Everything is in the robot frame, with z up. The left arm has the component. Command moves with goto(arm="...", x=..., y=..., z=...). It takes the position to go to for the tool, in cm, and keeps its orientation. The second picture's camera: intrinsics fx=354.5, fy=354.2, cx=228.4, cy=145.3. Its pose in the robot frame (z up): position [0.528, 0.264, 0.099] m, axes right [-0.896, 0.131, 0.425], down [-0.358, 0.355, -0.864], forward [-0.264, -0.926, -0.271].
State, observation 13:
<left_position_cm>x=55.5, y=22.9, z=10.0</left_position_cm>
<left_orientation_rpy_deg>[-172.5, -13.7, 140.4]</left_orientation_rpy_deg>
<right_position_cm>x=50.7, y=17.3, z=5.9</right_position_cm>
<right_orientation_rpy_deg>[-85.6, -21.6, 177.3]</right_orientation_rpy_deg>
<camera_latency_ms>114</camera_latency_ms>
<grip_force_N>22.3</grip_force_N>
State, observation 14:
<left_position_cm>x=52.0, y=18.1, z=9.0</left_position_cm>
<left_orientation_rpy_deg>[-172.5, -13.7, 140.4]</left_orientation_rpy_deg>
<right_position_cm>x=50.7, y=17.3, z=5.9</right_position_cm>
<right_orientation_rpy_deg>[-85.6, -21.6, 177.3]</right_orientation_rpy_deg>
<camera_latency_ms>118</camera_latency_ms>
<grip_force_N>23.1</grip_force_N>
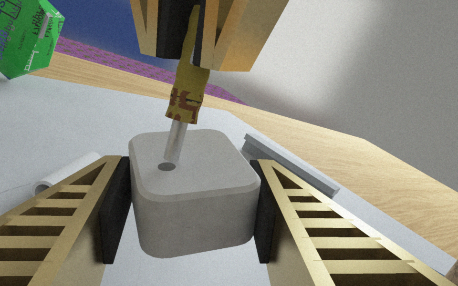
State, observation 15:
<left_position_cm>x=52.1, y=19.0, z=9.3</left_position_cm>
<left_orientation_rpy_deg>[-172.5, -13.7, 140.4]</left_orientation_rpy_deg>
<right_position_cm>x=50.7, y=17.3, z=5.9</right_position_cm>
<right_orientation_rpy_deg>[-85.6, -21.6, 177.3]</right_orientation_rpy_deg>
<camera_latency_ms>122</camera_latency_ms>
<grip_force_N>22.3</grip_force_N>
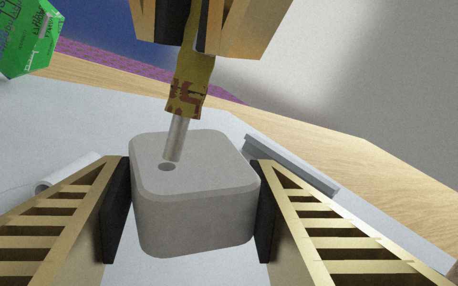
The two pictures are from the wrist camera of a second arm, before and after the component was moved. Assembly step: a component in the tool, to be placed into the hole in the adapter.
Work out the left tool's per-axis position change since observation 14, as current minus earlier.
x=0.1, y=0.9, z=0.3
